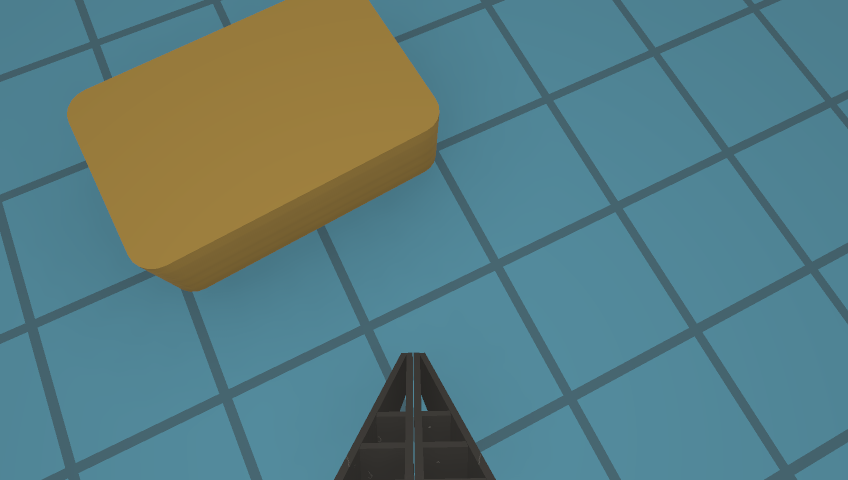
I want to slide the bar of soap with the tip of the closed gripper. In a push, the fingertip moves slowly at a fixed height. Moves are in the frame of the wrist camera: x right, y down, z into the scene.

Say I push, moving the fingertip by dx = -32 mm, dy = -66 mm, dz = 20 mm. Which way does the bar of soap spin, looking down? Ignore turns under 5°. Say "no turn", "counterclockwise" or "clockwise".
counterclockwise

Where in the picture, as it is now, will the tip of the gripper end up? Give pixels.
(307, 136)
